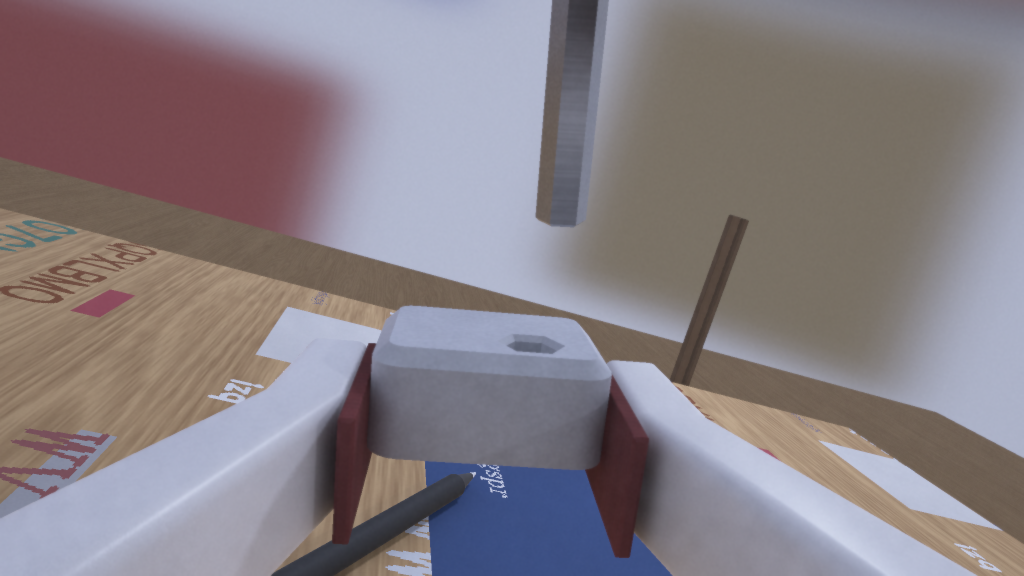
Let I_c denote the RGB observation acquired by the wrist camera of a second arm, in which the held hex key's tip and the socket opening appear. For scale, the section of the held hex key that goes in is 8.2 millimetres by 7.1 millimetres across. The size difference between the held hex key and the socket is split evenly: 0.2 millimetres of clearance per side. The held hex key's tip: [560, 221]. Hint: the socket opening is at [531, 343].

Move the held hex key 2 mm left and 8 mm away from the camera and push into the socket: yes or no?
No. That move goes the wrong way. Swing the held hex key's back end 10 deg away from the camera, pivoting on its tip. Shift the held hex key 2 mm left and 8 mm toward the camera. Then guide it straight in.

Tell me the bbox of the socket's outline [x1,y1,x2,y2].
[505, 335, 557, 351]

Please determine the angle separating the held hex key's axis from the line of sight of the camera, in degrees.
74 deg

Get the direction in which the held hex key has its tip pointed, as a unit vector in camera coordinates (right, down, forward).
[-0.06, 0.93, 0.37]

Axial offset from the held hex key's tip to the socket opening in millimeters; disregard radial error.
18 mm

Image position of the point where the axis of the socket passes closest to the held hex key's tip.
[544, 225]

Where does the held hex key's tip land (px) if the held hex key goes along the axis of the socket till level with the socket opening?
[547, 331]
